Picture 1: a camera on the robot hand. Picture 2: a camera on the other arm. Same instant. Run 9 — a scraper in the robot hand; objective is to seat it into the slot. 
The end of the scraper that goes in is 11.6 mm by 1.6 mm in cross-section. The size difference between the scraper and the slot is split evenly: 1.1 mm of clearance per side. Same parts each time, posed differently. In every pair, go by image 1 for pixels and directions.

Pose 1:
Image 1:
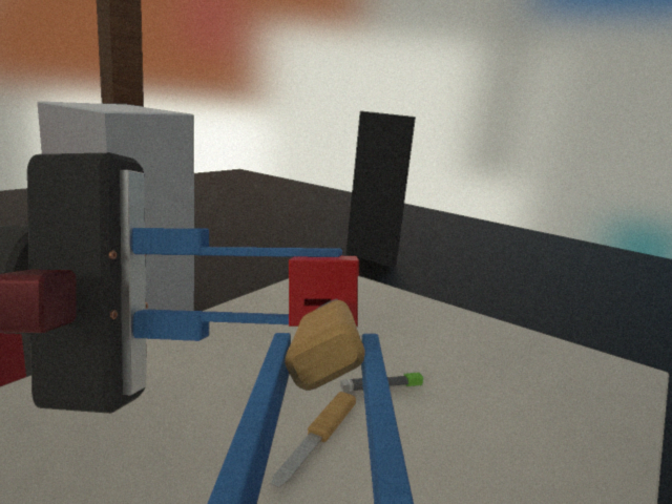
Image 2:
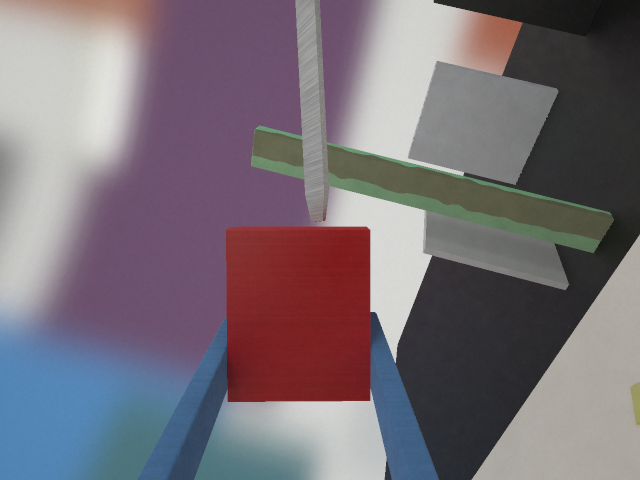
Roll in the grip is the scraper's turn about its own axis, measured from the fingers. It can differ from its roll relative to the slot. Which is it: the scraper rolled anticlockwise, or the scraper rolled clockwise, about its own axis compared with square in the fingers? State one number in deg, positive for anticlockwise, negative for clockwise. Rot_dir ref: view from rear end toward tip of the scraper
+27
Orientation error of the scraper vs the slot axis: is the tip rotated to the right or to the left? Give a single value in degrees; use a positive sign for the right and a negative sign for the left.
-1
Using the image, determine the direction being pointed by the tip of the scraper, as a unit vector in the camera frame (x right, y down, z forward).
[-0.01, 0.00, 1.00]

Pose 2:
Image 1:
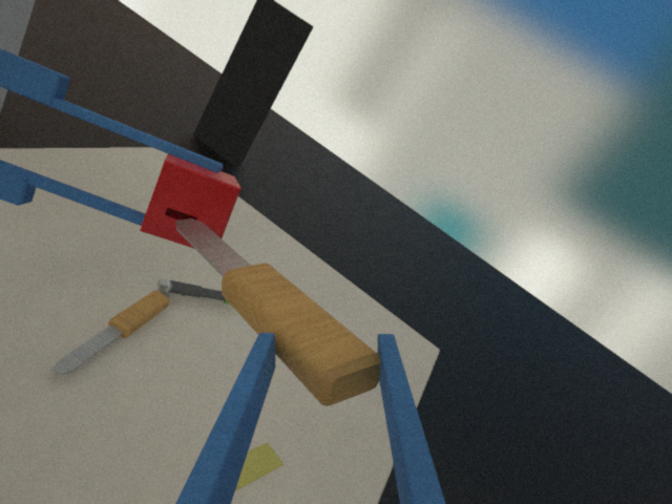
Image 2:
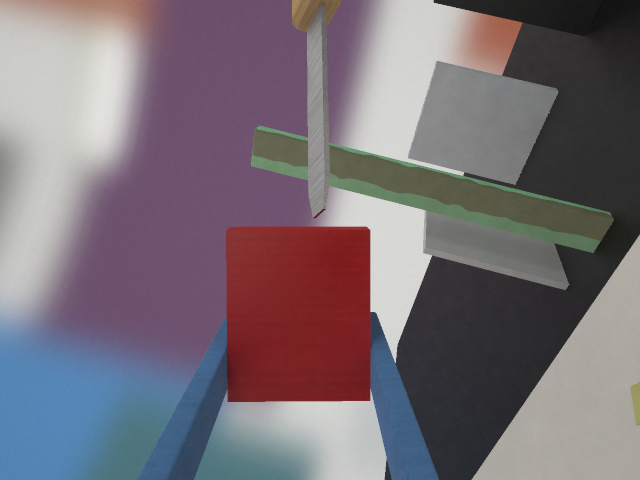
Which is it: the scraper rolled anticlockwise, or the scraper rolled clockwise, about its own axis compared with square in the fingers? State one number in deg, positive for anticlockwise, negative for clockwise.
-5
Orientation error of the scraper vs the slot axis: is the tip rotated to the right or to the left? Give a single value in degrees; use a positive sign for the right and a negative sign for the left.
-18
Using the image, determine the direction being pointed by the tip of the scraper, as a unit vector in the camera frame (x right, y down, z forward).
[-0.55, -0.35, 0.76]

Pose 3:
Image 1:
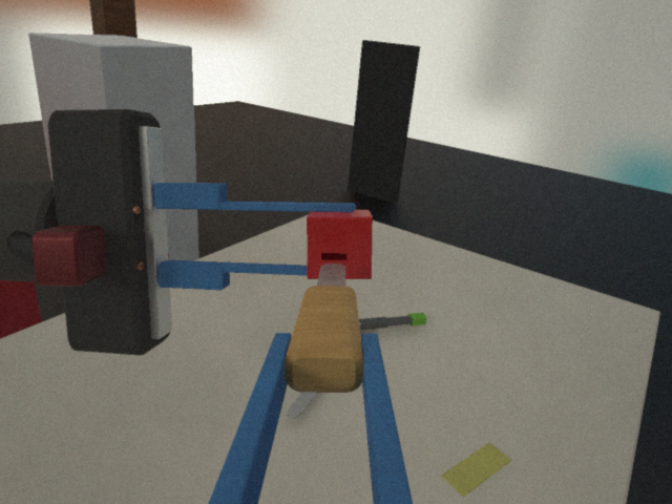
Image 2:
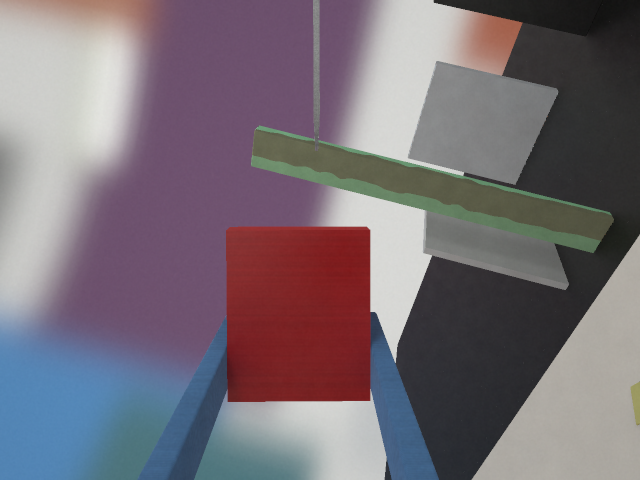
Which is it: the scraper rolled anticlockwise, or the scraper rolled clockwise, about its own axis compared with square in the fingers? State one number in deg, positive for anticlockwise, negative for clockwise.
0
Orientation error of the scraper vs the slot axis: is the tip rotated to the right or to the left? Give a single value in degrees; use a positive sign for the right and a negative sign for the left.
0
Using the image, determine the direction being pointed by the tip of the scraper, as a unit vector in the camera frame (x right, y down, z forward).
[0.01, -0.17, 0.98]
